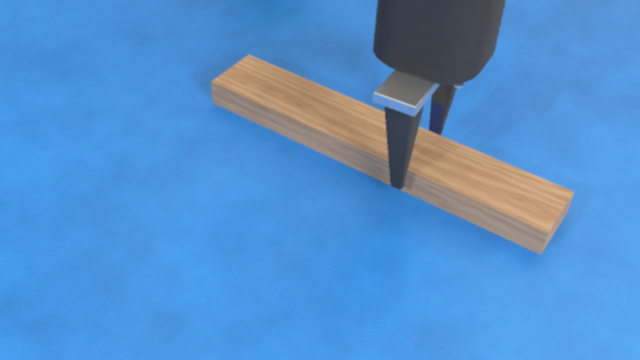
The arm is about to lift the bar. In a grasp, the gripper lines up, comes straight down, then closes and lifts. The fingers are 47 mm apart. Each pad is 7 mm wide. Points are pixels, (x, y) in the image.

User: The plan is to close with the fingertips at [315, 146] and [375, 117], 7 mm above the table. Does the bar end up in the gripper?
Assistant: Yes
